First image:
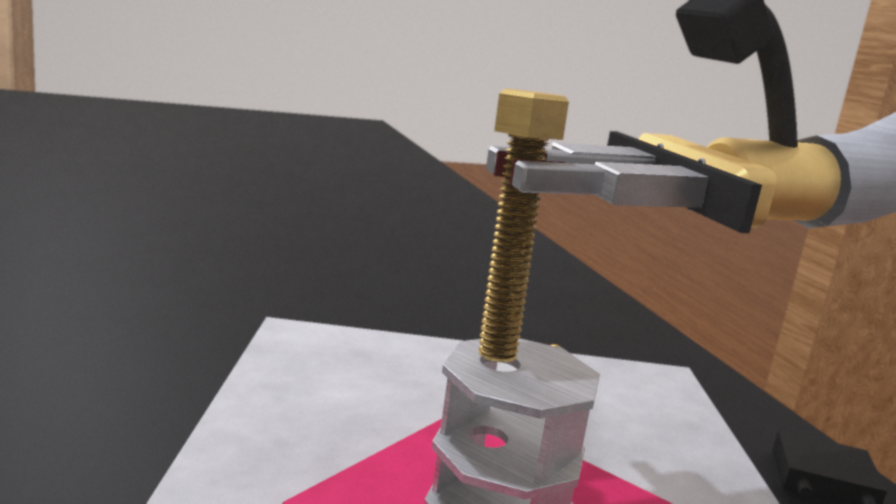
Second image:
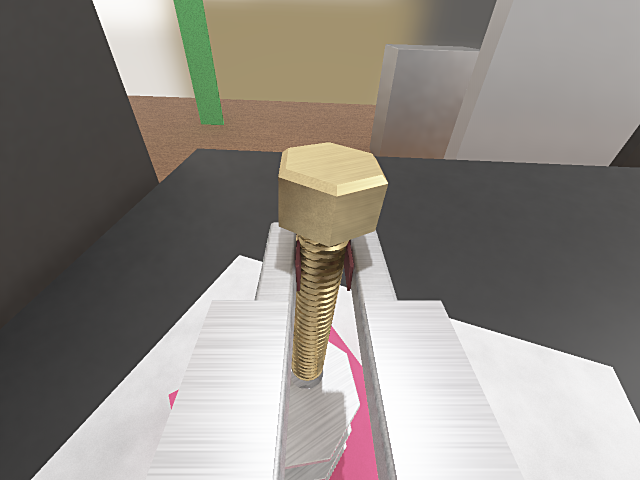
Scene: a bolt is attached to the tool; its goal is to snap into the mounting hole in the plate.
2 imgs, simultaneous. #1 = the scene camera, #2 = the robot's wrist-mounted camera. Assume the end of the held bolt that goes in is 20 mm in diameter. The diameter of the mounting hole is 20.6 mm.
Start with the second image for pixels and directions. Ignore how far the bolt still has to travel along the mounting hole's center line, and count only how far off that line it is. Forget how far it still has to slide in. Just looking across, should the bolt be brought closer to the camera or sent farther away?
closer
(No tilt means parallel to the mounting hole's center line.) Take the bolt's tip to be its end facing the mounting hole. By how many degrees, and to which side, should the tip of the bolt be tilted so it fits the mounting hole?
3° to the right
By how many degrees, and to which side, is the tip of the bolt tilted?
3° to the left
